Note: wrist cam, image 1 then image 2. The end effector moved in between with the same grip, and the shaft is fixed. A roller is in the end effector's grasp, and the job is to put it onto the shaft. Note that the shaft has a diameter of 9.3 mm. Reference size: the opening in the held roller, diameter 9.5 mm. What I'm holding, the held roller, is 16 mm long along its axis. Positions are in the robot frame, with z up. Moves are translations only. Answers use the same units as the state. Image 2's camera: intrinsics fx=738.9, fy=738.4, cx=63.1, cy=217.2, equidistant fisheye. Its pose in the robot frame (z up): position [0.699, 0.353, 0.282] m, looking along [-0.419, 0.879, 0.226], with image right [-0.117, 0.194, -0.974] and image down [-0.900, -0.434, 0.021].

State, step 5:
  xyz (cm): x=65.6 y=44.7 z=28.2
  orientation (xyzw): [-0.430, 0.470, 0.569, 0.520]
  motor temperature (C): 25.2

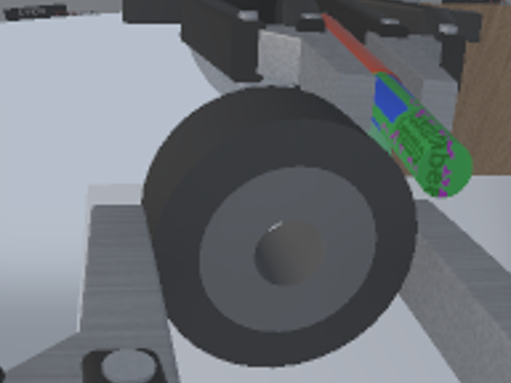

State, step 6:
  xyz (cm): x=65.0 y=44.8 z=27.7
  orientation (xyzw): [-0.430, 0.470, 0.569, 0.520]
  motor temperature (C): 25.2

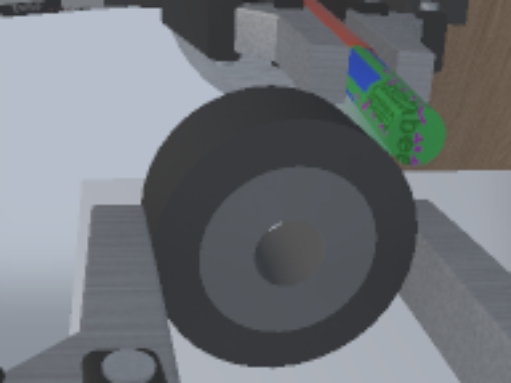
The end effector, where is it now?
x=65.0 y=44.8 z=27.7

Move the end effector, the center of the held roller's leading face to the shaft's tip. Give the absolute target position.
x=65.8 y=45.2 z=25.3

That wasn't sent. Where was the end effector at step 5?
x=65.6 y=44.7 z=28.2
